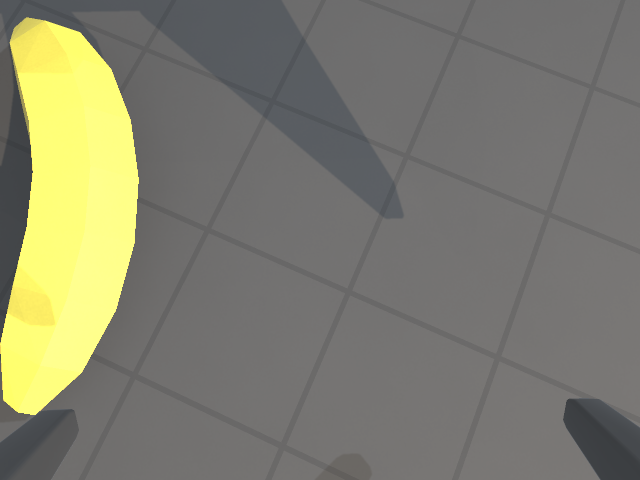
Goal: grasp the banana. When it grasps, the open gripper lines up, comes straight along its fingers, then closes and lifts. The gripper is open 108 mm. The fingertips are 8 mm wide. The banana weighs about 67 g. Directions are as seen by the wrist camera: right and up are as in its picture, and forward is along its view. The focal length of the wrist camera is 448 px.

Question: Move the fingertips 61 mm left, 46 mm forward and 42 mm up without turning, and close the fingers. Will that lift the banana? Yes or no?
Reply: Yes
